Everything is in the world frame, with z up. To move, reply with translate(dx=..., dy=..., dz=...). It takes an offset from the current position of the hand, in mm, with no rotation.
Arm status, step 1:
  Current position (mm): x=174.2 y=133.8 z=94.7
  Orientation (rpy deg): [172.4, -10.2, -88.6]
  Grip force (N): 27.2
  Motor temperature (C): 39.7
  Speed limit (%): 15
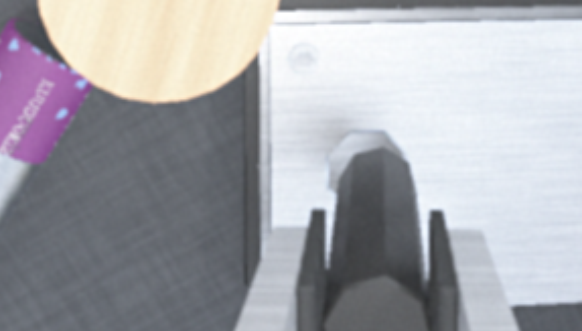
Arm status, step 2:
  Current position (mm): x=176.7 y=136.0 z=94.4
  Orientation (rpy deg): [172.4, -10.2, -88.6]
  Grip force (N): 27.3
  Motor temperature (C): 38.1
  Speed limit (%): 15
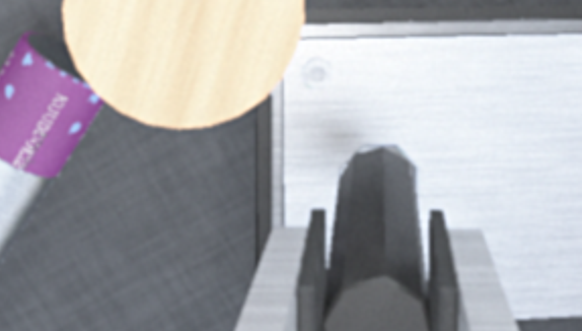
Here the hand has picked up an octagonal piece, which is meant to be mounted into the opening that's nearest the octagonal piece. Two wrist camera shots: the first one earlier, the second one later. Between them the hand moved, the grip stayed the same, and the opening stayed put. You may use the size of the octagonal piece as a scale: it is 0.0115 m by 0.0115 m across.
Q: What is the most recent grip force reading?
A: 27.3 N
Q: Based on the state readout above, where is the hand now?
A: x=176.7 y=136.0 z=94.4
